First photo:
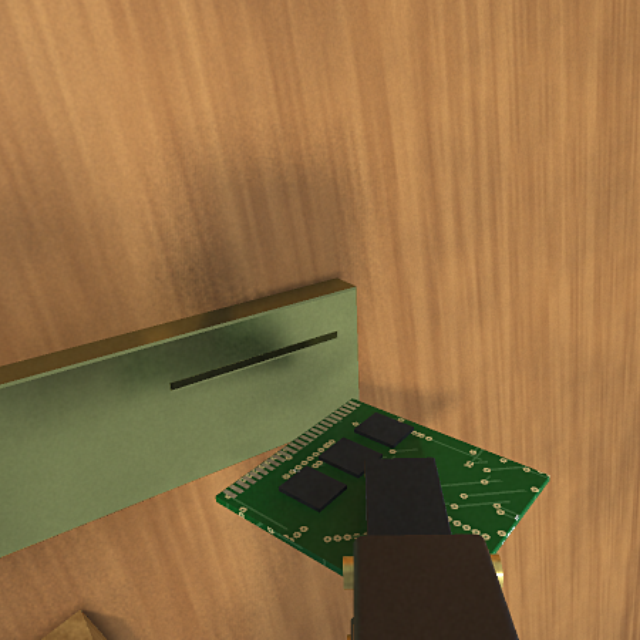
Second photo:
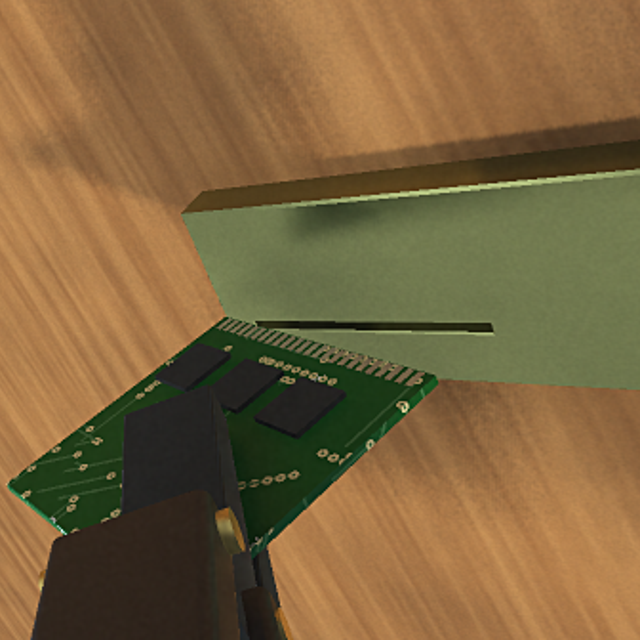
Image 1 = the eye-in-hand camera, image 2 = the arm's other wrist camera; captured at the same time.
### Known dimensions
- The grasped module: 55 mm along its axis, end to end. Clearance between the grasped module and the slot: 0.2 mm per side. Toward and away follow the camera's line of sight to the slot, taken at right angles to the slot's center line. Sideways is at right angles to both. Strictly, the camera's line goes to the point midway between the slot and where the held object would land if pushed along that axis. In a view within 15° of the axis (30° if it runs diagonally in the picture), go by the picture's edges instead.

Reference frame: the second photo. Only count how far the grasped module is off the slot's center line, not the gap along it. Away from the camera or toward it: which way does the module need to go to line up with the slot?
away
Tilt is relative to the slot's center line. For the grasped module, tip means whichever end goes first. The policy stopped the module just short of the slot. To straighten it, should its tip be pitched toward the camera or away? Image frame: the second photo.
Its tip should be pitched away from the camera.
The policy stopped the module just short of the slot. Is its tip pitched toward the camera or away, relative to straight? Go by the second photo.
Its tip is pitched toward the camera.
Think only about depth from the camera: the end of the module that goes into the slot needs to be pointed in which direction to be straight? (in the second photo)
Away from the camera
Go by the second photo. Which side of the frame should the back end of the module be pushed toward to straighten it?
Right
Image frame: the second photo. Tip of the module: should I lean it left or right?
Left.
